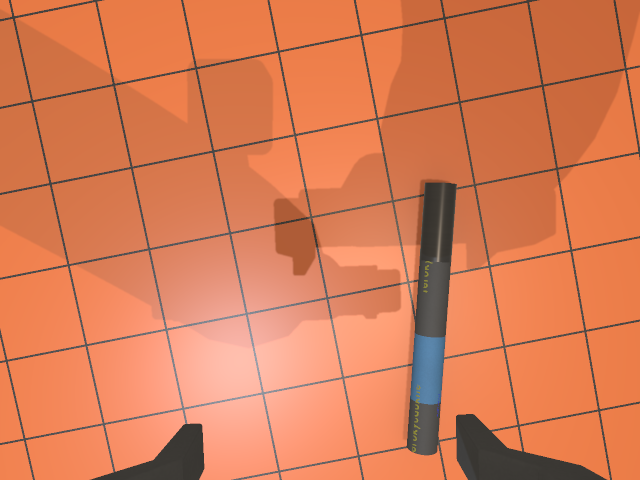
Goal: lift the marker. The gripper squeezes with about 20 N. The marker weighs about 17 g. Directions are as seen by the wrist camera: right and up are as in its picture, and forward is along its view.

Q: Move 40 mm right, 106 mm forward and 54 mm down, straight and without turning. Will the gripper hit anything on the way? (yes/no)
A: no

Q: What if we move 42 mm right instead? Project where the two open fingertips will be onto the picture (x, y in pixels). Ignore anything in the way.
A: [347, 447] and [600, 438]

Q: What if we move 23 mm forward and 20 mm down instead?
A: [219, 478] and [438, 471]

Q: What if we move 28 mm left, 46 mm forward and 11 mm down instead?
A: [156, 426] and [349, 420]
